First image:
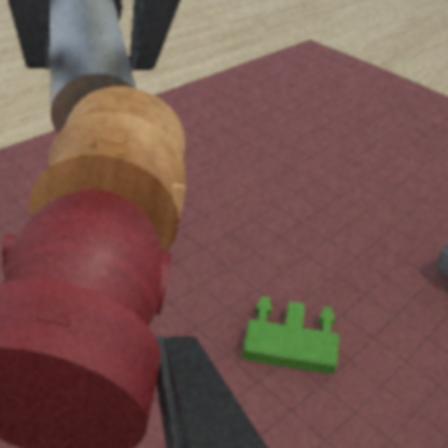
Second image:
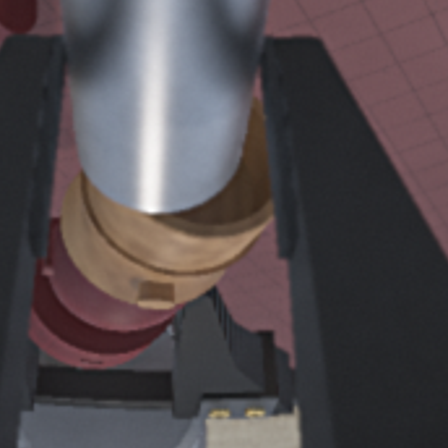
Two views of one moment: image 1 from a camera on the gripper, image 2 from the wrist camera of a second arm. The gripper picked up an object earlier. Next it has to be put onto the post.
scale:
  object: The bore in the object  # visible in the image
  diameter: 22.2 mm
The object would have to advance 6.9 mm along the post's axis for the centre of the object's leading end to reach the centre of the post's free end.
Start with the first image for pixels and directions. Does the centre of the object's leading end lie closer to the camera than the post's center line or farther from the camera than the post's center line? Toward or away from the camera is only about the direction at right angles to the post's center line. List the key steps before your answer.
The first image: leading end at [125, 139], post at [96, 113]
The second image: leading end at [203, 151], post at [159, 139]
Let g be the gap along the axis, d the offset away from the first image's camera, and s the offset to the right in the first image
s ≈ 5.4 mm
In the first image it looks 6.4 mm out along the axis: 0.55 g + 0.83 d - 0.03 s = 6.4
In the second image it looks 1.5 mm out along the axis: 0.49 g - 0.86 d + 0.16 s = 1.5
Solving: g = 7.0 mm, d = 3.3 mm
Final answer: farther
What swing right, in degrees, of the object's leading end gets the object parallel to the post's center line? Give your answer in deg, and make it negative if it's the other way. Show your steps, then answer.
Leading end at [125, 139]
50 mm back along its center line: [71, 318]
If it were straight, that would be at [158, 327]
The difference has a component of 84.6 px left
At about 6.53 px/mm, that's 84.6 / 6.53 = 13.0 mm
Its back end leans asin(13.0 / 50) = 15° that way, so its leading end points right
Final answer: -15
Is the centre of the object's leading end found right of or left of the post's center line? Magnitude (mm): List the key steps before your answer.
Leading end at [125, 139], post at [96, 113]
Gap along the axis ≈ 6.9 mm
Pushed straight on, it lands at [121, 121]
Its miss has a component of 23.8 px right
Scale that way ≈ 4.44 px/mm
Offset = 23.8 / 4.44 = 5.4 mm
Final answer: 5.4 mm right
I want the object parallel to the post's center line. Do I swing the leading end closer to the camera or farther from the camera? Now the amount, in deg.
4 degrees closer
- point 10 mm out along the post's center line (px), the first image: [99, 139]
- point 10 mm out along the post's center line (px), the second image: [158, 174]
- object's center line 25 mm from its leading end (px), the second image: [151, 222]
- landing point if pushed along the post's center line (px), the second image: [207, 125]
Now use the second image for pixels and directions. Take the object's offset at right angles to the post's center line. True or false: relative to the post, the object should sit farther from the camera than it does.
False
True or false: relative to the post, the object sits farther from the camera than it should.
True
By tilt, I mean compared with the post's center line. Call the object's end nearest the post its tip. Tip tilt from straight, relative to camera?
2° away from the camera.
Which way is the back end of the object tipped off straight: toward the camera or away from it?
The back end is tipped toward the camera.
